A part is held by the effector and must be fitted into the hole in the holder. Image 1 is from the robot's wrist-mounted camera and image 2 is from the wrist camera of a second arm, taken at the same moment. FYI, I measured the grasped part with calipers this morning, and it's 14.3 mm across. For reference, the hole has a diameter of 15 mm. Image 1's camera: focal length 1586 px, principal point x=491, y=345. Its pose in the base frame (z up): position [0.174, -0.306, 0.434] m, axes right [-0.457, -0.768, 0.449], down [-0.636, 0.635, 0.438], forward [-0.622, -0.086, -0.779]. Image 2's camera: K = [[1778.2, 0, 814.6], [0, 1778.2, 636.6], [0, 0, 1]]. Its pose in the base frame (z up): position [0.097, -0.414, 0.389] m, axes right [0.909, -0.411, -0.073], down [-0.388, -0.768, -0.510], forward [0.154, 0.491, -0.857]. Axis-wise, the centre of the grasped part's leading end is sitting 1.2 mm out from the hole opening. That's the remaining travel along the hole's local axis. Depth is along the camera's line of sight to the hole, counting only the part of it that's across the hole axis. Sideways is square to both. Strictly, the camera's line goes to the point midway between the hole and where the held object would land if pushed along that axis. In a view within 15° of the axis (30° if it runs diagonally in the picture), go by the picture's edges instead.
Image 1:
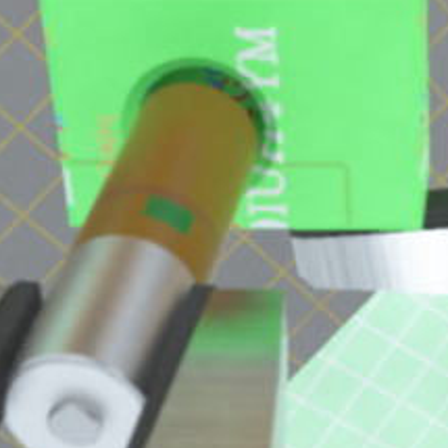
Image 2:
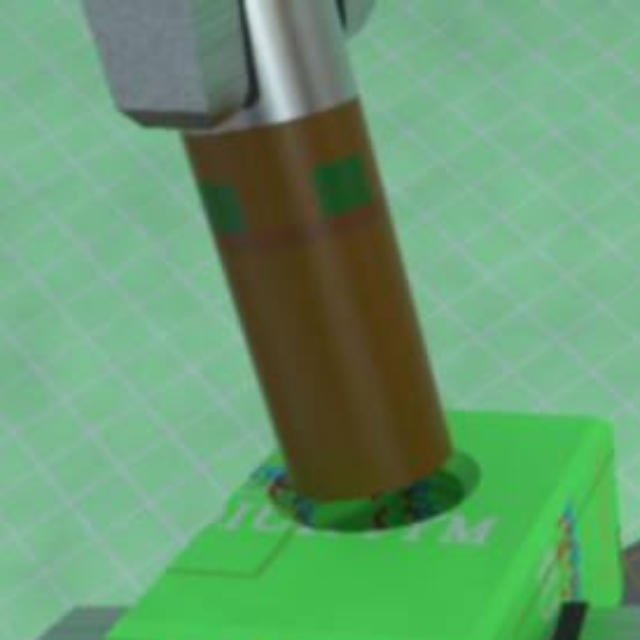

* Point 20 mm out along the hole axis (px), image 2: x=341, y=263
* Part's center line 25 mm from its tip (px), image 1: x=144, y=260
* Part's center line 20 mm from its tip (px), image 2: x=308, y=246
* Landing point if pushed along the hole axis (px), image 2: x=375, y=482
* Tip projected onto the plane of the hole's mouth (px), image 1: x=199, y=132
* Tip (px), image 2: x=373, y=470
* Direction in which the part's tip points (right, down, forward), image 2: [0.15, 0.88, 0.46]
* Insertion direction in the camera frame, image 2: [0.01, 0.85, 0.53]
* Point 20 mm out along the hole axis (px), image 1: x=165, y=202
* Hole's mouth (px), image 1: x=199, y=132
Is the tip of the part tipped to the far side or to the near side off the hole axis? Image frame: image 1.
Near side
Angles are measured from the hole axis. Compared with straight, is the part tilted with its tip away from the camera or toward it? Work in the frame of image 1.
It's tilted with its tip toward the camera.
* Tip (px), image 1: x=197, y=136
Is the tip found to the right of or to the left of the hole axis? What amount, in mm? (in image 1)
0.0 mm
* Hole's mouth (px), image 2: x=375, y=482
